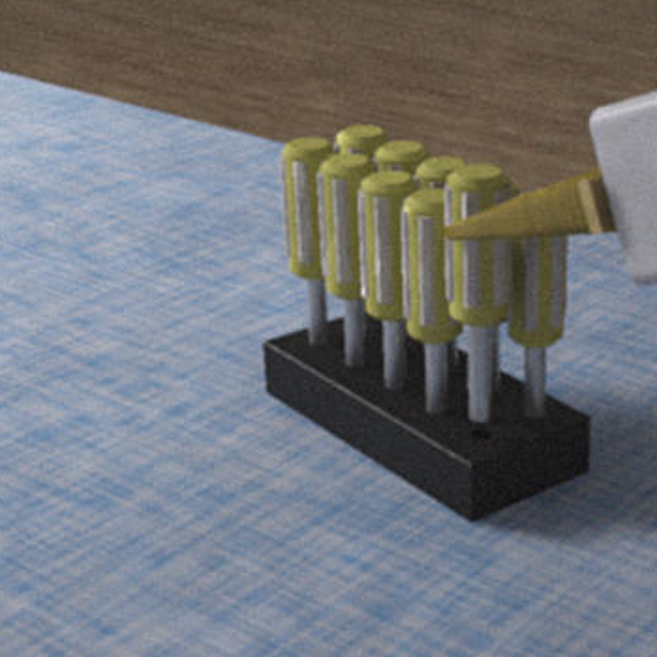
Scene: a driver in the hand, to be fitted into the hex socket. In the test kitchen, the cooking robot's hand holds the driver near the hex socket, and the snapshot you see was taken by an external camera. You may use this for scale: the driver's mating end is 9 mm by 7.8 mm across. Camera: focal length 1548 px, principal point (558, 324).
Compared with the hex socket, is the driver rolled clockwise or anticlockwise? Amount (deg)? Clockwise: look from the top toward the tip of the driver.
Hard to tell from this view: somewhere between 29 degrees clockwise and 11 degrees anticlockwise. I'd look again from closer, or from another side.
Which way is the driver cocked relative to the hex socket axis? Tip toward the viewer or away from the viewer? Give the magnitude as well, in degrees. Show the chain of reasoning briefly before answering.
Tip at (480, 418)
50 mm back along its center line: (479, 307)
If it were straight, that would be at (479, 307)
The difference has a component of 0.0 px away from the viewer
At about 1.0 px/mm, that's 0.0 / 1.0 = 0.0 mm
Its top leans asin(0.0 / 50) = 0° that way
So: 0 degrees
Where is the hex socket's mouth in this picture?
(481, 434)
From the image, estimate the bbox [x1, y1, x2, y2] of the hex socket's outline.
[470, 428, 493, 439]
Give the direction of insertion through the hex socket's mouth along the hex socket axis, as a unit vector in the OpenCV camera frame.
[-0.01, 0.91, 0.41]
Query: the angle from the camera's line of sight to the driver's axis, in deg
62 degrees
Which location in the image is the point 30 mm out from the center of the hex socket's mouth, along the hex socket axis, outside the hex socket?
(481, 369)
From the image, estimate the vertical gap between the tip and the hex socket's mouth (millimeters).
7.5 mm
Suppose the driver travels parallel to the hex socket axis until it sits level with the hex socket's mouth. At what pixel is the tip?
(480, 434)
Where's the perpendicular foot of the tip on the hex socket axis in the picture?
(481, 418)
